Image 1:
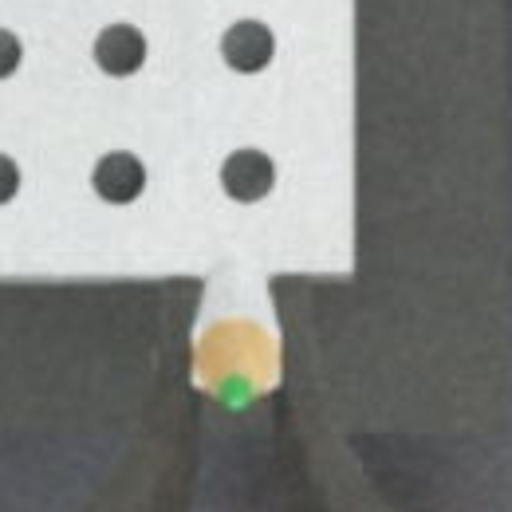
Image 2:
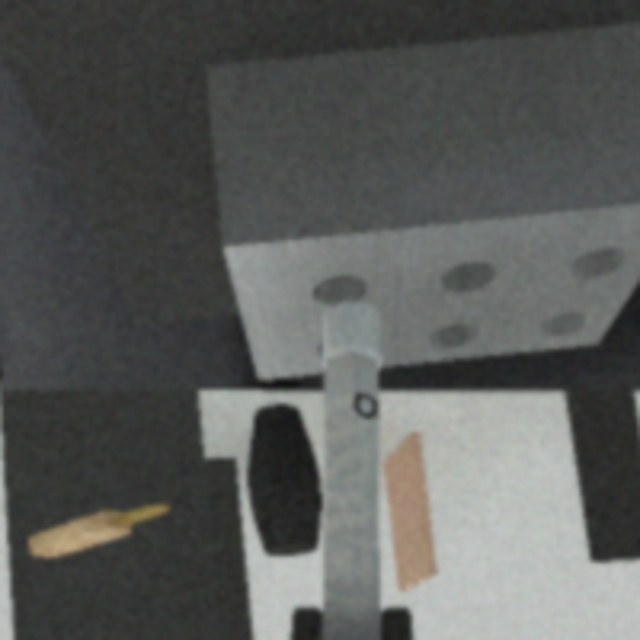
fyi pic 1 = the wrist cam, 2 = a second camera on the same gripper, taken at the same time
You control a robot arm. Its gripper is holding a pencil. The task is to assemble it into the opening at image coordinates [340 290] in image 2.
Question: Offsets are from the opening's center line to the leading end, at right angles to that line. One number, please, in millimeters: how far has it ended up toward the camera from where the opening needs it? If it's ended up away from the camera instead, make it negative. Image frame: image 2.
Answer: +20.5 mm
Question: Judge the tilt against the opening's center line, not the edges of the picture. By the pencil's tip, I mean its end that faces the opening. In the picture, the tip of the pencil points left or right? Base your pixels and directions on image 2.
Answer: right
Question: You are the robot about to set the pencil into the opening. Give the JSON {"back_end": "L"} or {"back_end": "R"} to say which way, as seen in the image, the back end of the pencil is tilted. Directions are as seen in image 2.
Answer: {"back_end": "L"}
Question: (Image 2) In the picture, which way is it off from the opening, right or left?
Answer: right
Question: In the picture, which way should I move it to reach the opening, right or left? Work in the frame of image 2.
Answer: left
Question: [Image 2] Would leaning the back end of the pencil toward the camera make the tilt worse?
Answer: Yes
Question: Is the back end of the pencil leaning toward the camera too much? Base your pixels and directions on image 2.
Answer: Yes
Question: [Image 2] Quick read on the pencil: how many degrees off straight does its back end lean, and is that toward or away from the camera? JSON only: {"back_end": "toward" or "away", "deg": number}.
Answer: {"back_end": "toward", "deg": 9}
